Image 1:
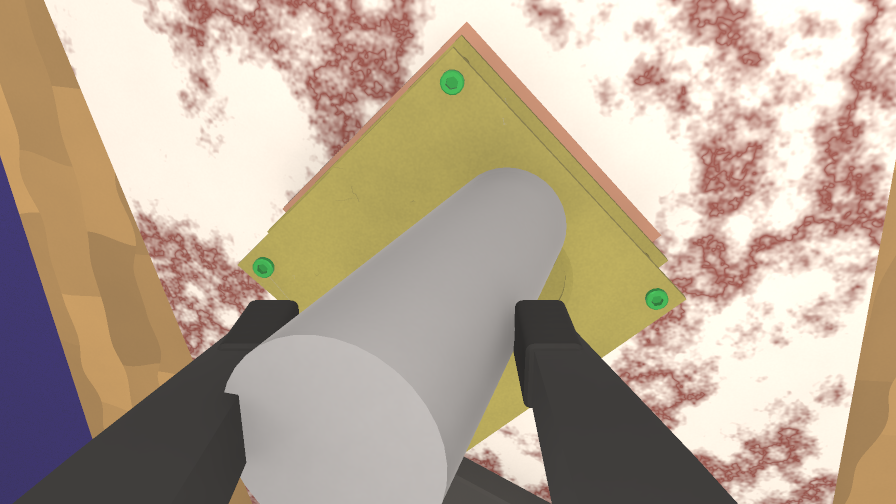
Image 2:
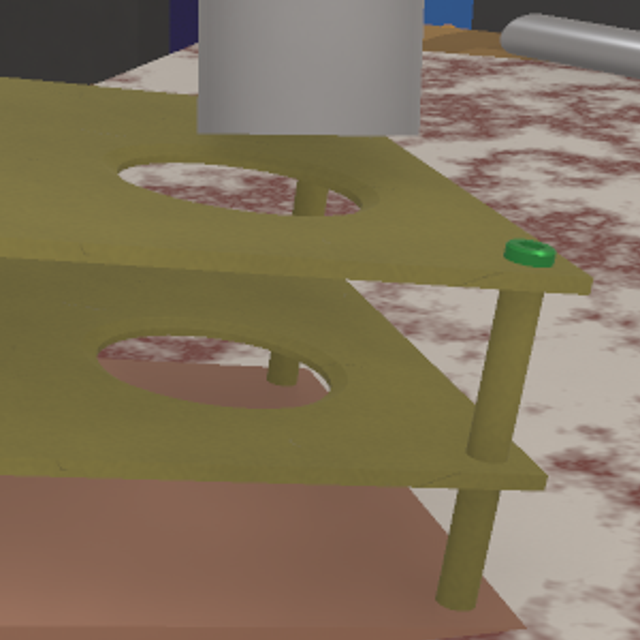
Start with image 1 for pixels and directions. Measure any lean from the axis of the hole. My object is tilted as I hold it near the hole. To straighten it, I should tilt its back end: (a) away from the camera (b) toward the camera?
a
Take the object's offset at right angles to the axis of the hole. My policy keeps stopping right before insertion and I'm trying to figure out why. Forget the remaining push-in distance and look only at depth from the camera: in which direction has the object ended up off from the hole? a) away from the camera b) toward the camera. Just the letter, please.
b
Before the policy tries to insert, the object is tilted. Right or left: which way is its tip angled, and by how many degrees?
Right, 12 degrees
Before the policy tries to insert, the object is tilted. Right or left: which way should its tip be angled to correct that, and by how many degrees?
Left, 12 degrees
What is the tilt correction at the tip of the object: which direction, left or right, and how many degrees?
Left, 12°
